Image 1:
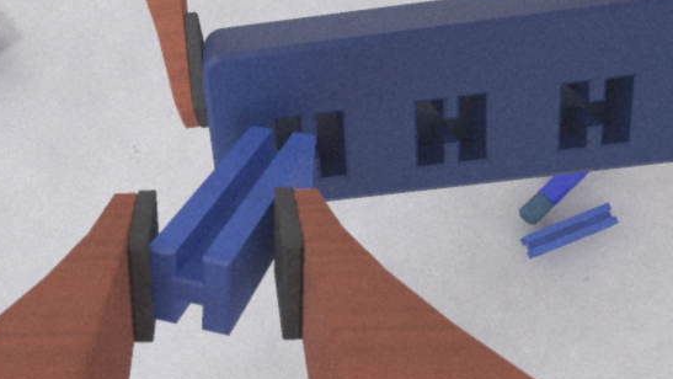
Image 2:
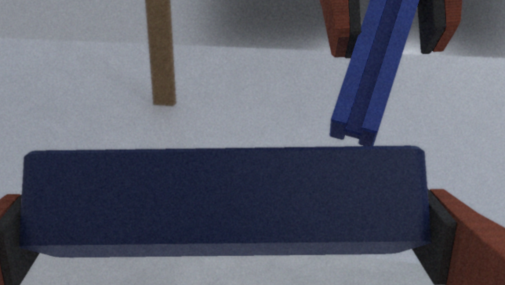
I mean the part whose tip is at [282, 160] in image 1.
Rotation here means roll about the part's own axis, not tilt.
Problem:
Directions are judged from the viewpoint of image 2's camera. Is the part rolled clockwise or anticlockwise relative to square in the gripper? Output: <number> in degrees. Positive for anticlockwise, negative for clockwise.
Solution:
2.5
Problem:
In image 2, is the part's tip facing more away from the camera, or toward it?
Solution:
Toward
